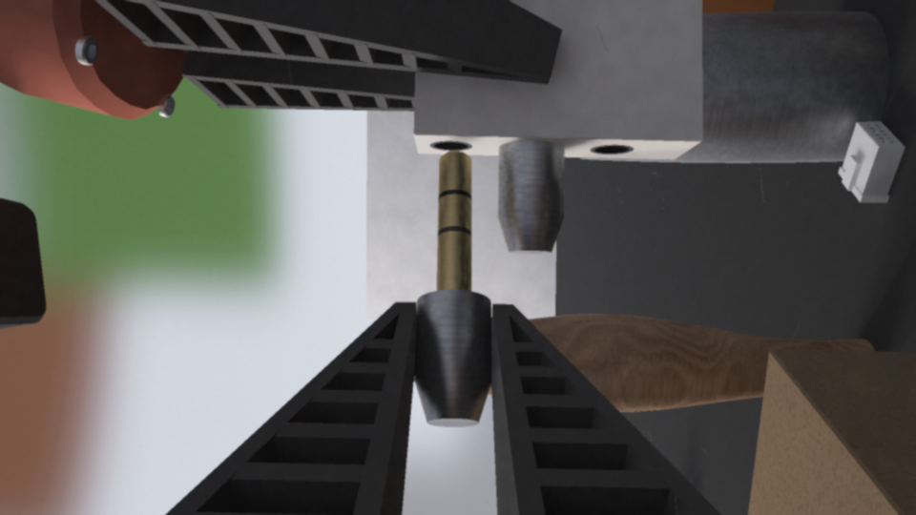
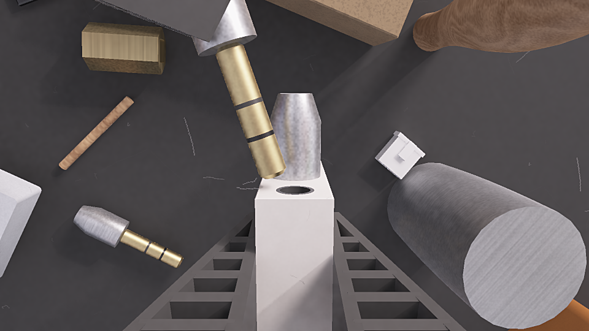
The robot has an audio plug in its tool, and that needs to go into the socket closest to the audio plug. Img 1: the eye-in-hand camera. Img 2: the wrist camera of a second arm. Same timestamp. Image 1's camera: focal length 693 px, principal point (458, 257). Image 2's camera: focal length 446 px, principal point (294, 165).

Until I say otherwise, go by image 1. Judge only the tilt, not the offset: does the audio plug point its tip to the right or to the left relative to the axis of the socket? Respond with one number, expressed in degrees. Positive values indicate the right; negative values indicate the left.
-0.6
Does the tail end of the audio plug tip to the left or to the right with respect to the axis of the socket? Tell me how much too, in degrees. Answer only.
right, 0.6 degrees
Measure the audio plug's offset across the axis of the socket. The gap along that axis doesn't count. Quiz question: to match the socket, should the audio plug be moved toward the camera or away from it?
Away from it
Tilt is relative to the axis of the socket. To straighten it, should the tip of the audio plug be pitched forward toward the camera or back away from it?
The tip should be pitched forward toward the camera.
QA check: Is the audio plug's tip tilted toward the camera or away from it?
The tip is tilted 19.0° away from the camera.
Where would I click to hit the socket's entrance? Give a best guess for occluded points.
(451, 145)
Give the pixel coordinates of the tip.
(455, 156)
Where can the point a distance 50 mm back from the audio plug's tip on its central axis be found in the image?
(452, 416)
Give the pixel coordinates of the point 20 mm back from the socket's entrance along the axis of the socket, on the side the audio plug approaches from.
(448, 244)
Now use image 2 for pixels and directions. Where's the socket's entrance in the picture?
(295, 190)
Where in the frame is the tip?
(274, 175)
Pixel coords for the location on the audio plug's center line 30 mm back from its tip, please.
(228, 45)
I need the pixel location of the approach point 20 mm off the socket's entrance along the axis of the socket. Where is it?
(295, 100)
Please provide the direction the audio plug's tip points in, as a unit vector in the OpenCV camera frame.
[0.33, 0.93, 0.16]
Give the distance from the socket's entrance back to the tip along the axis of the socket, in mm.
3.1 mm
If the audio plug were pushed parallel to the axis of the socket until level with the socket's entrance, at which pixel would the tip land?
(274, 189)
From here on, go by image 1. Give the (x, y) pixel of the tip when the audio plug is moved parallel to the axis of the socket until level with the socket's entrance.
(455, 140)
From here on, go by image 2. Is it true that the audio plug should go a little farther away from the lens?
No
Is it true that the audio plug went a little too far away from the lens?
Yes
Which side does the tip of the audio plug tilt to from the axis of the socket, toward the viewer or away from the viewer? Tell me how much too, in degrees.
toward, 1.2 degrees
